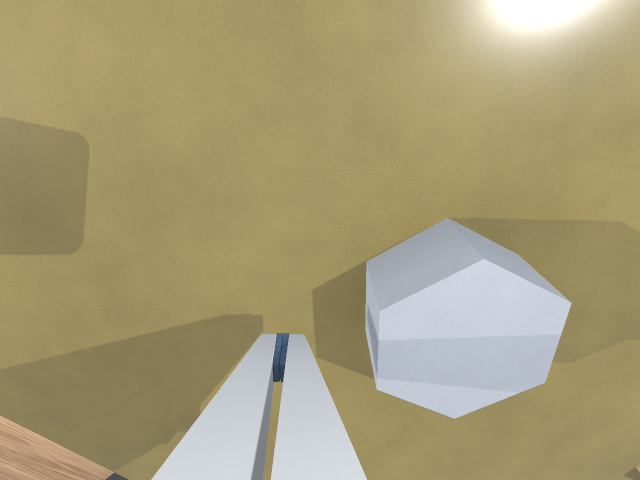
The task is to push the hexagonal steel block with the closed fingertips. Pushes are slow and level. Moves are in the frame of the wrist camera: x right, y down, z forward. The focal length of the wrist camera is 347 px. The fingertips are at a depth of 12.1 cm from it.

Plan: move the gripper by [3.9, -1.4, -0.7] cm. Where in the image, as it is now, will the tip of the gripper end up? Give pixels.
[400, 303]

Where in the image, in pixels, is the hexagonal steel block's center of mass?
[451, 318]

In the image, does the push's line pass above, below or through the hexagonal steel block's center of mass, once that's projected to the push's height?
Above it

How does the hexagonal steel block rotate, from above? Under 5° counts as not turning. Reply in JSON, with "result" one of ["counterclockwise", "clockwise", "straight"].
{"result": "clockwise"}
